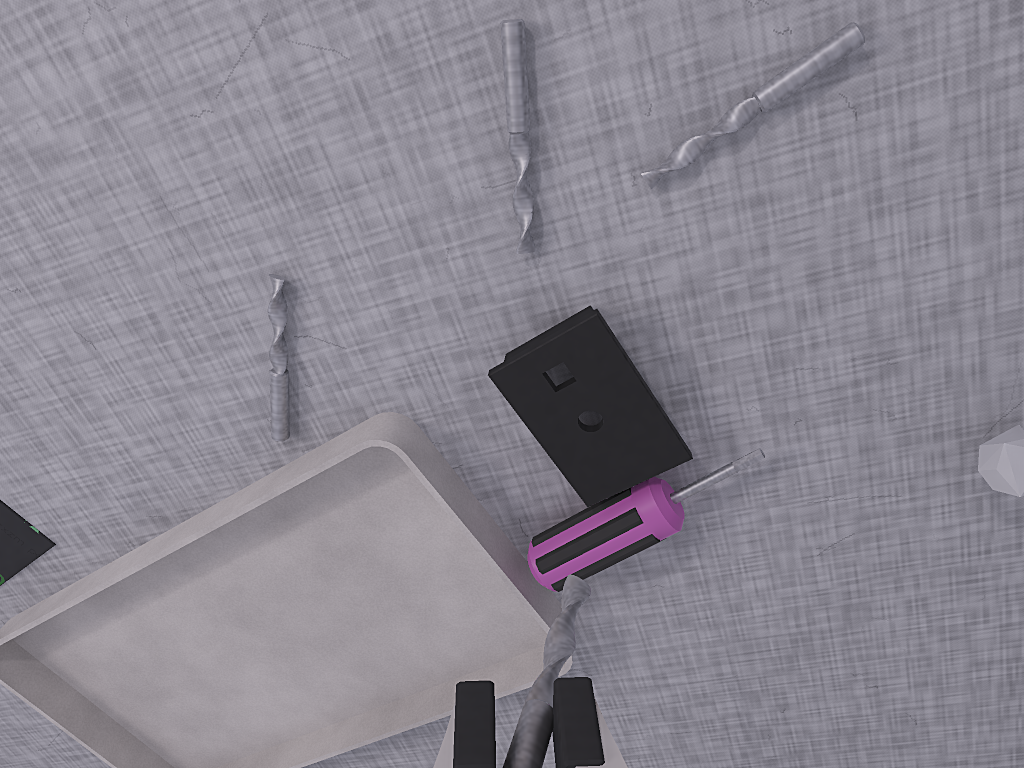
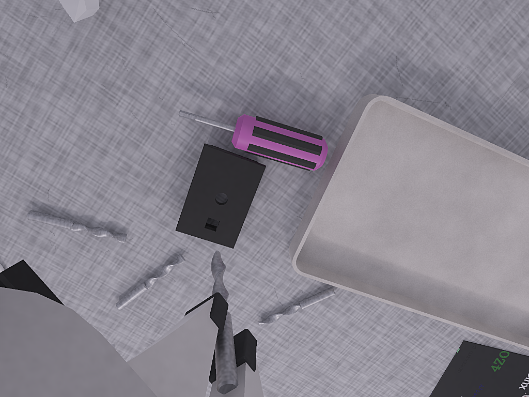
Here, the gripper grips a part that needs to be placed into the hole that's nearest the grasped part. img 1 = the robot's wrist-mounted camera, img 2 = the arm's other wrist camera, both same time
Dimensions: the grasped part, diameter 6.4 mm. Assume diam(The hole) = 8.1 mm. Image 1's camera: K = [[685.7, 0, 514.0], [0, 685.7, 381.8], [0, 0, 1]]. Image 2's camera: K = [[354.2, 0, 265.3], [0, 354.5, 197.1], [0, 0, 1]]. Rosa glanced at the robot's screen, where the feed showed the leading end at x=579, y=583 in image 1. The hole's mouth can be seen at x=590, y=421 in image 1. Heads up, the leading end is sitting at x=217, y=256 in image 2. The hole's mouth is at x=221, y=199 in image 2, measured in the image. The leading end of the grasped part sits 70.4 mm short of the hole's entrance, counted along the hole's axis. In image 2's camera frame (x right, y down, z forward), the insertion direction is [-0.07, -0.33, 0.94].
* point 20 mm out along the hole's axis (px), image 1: x=590, y=457
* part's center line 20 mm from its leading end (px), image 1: x=558, y=650
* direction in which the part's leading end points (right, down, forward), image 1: [0.29, -0.44, 0.85]
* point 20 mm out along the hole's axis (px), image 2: x=219, y=210
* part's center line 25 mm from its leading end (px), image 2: x=220, y=297
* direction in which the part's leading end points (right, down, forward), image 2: [-0.16, -0.49, 0.86]
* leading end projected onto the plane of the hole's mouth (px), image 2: x=224, y=201
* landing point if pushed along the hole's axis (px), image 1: x=582, y=422
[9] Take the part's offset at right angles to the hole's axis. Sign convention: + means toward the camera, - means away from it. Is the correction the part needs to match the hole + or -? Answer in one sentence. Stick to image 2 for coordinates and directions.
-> The correction is +.
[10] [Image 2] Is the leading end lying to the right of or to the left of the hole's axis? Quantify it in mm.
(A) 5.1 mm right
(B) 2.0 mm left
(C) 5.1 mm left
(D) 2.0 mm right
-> D
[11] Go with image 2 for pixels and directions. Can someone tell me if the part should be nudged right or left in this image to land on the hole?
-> It should be nudged left.
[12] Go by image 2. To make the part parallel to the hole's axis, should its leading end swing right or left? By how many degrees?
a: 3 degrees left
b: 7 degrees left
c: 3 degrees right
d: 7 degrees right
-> d
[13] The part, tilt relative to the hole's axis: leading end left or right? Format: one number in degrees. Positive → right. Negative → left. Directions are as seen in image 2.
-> -7
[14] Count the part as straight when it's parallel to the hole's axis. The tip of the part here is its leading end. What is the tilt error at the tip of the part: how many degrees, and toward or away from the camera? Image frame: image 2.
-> 9° toward the camera
